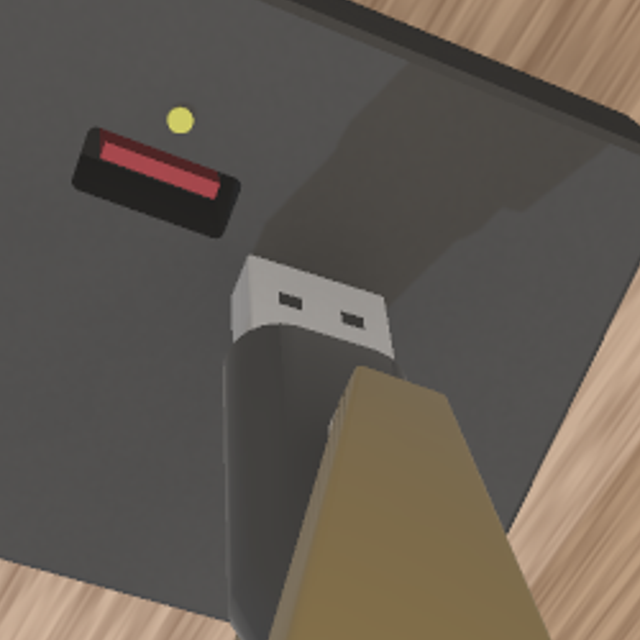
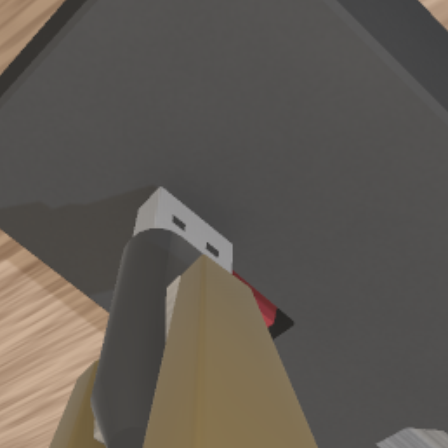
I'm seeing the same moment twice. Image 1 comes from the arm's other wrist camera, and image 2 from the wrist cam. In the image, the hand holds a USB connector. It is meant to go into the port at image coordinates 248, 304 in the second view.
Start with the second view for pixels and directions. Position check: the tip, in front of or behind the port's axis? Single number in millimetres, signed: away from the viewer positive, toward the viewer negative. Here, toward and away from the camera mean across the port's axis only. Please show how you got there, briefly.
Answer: The second view: tip at [186, 227], port at [248, 304]
The first view: tip at [307, 297], port at [157, 184]
Let g be the gap along the axis, d the offset away from the second view's camera, and s the offset to the right in the second view
s ≈ -10.3 mm
In the second view it looks -7.6 mm out along the axis: 0.66 g + 0.75 d + 0.04 s = -7.6
In the first view it looks 10.2 mm out along the axis: 0.26 g - 0.96 d + 0.08 s = 10.2
Solving: g = 1.7 mm, d = -11.0 mm
=> -11.0
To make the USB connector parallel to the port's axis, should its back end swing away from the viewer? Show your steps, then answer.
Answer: Tip at [186, 227]
10 mm back along its center line: [181, 266]
If it were straight, that would be at [170, 278]
The difference has a component of 12.5 px toward the viewer
At about 6.55 px/mm, that's 12.5 / 6.55 = 1.9 mm
Its back end leans asin(1.9 / 10) = 11° that way, so its tip points away from the viewer
=> yes
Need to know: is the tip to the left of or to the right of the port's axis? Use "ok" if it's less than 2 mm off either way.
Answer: left
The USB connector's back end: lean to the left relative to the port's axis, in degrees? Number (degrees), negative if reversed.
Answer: -5
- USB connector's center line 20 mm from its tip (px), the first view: [322, 438]
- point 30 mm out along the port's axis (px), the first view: [173, 309]
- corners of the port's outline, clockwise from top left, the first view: [90, 124], [243, 180], [221, 241], [69, 187]
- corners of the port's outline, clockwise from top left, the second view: [199, 285], [226, 265], [296, 323], [268, 342]
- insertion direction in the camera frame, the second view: [0.19, -0.69, 0.70]
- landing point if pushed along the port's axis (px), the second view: [188, 219]
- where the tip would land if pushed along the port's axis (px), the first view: [305, 290]
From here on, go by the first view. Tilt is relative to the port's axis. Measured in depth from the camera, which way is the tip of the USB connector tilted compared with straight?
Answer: Toward the camera
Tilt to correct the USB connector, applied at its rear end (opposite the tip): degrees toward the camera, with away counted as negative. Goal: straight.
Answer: 11°
